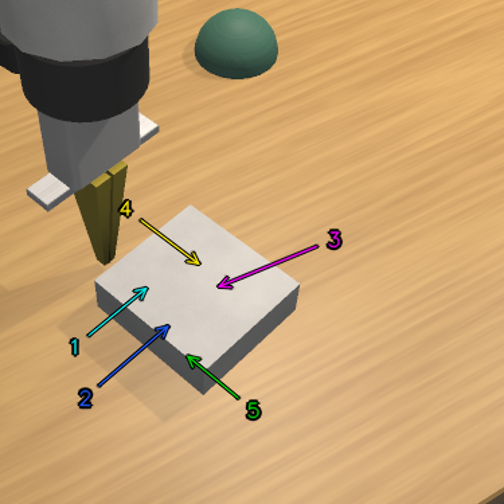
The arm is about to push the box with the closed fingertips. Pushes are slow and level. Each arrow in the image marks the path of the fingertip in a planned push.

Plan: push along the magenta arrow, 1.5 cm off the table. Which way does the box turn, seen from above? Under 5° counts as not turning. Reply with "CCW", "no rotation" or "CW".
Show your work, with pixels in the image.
The push goes from [316, 246] to [219, 286].
In the image, it goes mostly left.
The center of mass is at [196, 295].
The push's line passes through the center of mass.
Pushing left, through the center of mass, slides it with almost no turn.
Answer: no rotation
